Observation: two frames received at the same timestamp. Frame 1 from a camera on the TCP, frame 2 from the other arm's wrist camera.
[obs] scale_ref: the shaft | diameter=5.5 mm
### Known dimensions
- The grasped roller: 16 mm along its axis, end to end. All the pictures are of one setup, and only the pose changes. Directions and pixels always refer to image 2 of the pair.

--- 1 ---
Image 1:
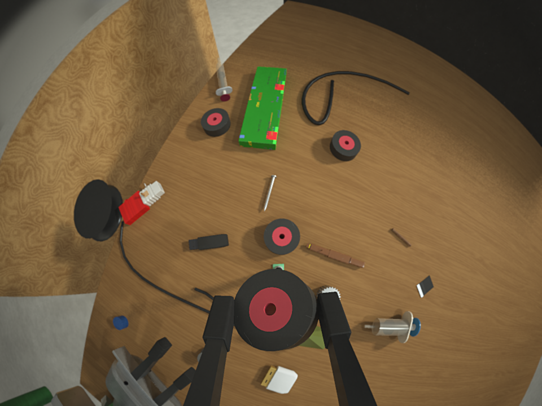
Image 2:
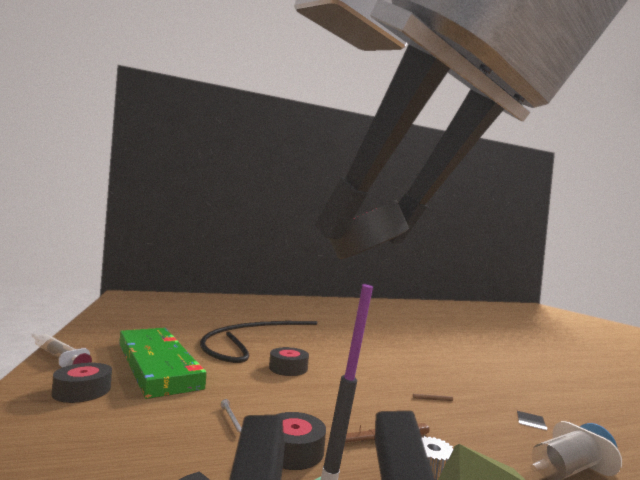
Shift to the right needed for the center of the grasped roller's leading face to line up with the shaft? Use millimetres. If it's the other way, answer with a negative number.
1.3
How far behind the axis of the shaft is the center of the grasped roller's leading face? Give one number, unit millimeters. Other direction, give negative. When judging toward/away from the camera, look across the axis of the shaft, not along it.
-0.6
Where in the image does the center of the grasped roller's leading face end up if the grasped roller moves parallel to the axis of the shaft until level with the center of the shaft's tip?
(365, 285)
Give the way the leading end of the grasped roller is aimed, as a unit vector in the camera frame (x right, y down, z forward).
[0.41, 0.91, 0.02]

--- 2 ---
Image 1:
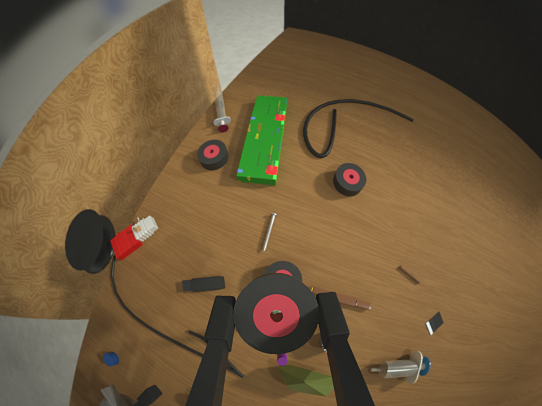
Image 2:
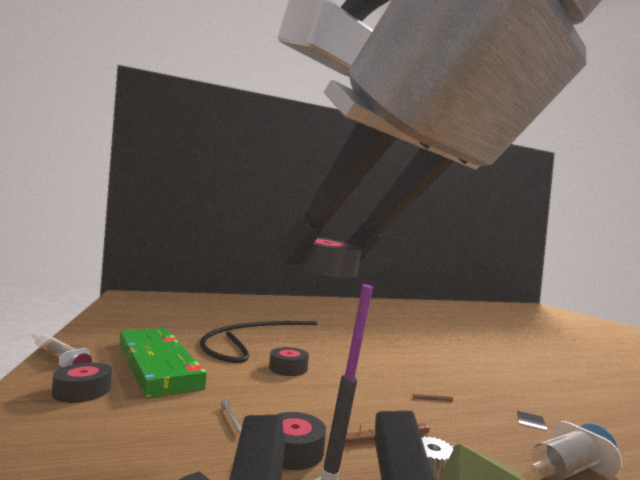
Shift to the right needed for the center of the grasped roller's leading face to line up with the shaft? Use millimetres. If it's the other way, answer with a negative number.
25.7
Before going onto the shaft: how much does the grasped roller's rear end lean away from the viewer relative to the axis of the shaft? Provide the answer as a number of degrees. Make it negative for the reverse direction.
0
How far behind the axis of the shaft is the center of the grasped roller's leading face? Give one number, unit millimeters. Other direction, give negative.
19.1
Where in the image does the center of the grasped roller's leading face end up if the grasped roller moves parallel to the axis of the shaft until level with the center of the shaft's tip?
(322, 270)
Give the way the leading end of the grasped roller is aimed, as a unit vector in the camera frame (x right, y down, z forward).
[-0.18, 0.98, 0.11]

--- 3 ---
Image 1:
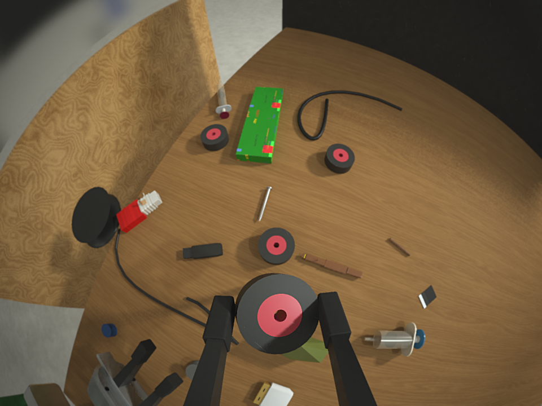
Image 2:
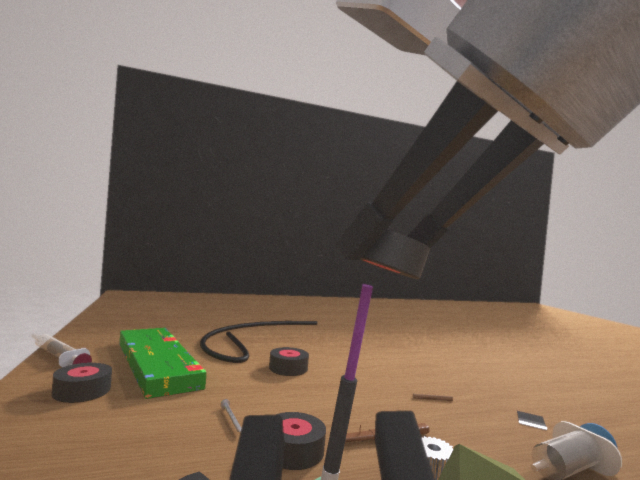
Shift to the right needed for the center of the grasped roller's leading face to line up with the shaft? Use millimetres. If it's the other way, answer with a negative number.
-5.0
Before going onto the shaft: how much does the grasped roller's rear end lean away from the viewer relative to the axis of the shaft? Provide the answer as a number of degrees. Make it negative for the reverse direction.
11
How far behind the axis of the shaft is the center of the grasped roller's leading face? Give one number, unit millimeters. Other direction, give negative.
-3.2
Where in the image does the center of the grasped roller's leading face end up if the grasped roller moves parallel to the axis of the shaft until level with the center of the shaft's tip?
(377, 289)
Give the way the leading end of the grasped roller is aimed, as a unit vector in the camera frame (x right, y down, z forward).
[-0.34, 0.94, -0.06]
